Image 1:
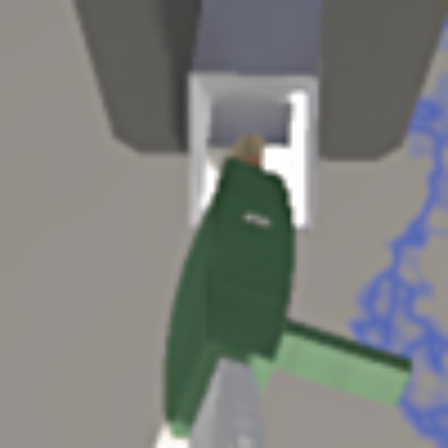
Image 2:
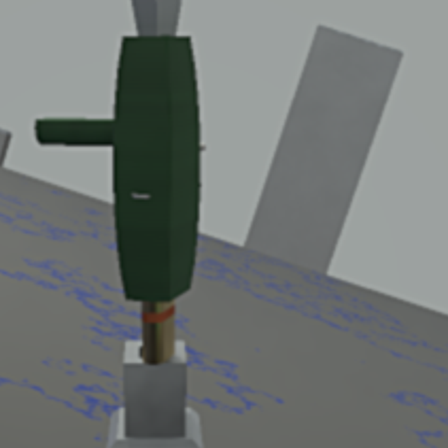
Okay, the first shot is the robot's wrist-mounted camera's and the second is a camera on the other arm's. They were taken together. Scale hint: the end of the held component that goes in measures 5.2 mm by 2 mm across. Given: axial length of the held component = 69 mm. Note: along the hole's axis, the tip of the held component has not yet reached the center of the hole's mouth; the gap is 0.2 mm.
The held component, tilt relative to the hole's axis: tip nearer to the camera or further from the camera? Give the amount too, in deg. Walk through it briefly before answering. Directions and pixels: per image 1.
If it were straight, the held component would be seen about 28° from end-on
It's seen about 28° from end-on
Its rear end leans 28 - 28 = 0°
Answer: 0°
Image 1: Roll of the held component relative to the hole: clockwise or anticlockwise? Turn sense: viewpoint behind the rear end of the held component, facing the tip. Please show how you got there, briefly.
Across its tip, its midline runs from (228, 162) to (257, 171)
Matched to the hole, that would run from (227, 166) to (258, 167)
So it's rolled about 19° clockwise
Answer: Clockwise
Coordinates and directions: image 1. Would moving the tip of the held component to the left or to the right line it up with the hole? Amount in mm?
Right, 0.6 mm
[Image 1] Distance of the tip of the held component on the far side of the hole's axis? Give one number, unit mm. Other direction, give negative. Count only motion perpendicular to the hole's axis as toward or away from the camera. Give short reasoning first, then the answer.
Image 1: tip at (242, 166), hole at (248, 206)
Image 2: tip at (159, 358), hole at (154, 351)
Let g be the gap along the axis, d the offset away from image 1's camera, and s the offset to the right in image 1
s ≈ -0.6 mm
In image 1 it looks -2.6 mm out along the axis: 0.49 g + 0.87 d = -2.6
In image 2 it looks -0.6 mm out along the axis: 0.97 g + 0.23 d + 0.02 s = -0.6
Solving: g = 0.1 mm, d = -3.1 mm
Answer: -3.1
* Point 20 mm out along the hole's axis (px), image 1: (231, 369)
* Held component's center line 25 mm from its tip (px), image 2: (157, 74)
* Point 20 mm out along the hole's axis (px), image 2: (154, 133)
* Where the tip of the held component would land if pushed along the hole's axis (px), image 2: (159, 359)
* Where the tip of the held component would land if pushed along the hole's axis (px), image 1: (243, 165)
